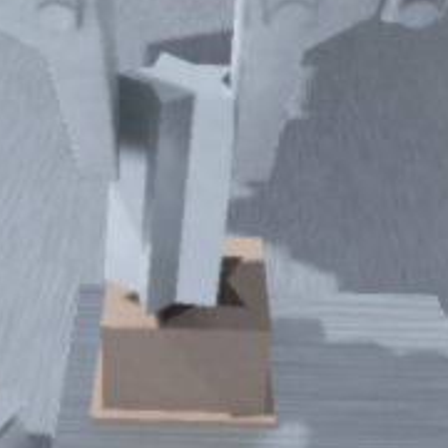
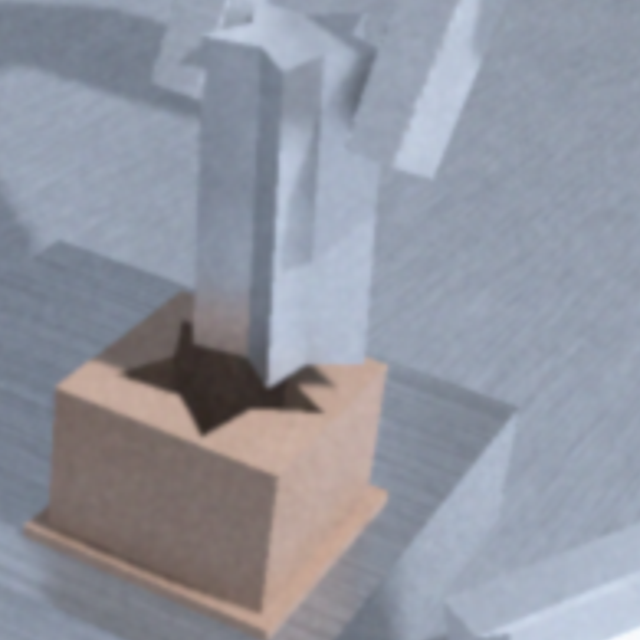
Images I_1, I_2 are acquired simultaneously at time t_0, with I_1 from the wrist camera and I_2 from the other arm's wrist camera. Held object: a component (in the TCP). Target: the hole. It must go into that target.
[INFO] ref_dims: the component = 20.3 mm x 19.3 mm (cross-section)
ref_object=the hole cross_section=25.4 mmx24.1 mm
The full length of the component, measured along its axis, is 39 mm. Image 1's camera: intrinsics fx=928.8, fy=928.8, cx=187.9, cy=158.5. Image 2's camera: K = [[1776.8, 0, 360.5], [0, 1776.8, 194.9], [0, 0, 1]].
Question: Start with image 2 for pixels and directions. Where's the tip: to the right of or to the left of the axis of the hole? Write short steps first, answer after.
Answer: Tip at (282, 339), hole at (226, 375)
Gap along the axis ≈ 3.7 mm
Pushed straight in, it lands at (279, 365)
Its miss has a component of 51.8 px right
Scale that way ≈ 8.42 px/mm
Offset = 51.8 / 8.42 = 6.2 mm
Final answer: right
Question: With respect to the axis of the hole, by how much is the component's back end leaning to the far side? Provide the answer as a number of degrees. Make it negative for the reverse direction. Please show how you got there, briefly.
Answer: If it were straight, the component would be seen about 59° from end-on
It's seen about 58° from end-on
Its back end leans 59 - 58 = 1° to the near side, so its tip points to the far side
Final answer: -1
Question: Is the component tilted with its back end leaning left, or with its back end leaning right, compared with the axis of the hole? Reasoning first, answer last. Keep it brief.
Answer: Tip at (282, 339)
30 mm back along its center line: (295, 109)
If it were straight, that would be at (310, 110)
The difference has a component of 15.4 px left
At about 8.98 px/mm, that's 15.4 / 8.98 = 1.7 mm
Its back end leans asin(1.7 / 30) = 3° that way, so its tip points right
Final answer: left
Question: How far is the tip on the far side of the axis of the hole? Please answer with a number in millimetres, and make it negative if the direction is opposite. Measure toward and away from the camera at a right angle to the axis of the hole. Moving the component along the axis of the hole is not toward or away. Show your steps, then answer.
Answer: Image 2: tip at (282, 339), hole at (226, 375)
Image 1: tip at (165, 282), hole at (187, 279)
Let g be the gap along the axis, d the offset away from image 2's camera, and s the offset to the right in image 2
s ≈ 6.1 mm
In image 2 it looks 5.0 mm out along the axis: 0.84 g + 0.54 d - 0.01 s = 5.0
In image 1 it looks -0.7 mm out along the axis: 0.8 g - 0.54 d - 0.27 s = -0.7
Solving: g = 3.7 mm, d = 3.7 mm
Final answer: 3.7
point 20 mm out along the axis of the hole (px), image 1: (191, 186)
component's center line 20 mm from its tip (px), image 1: (173, 183)
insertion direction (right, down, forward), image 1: [-0.04, 0.87, 0.50]
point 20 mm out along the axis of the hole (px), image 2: (242, 226)
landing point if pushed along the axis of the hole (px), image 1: (164, 298)
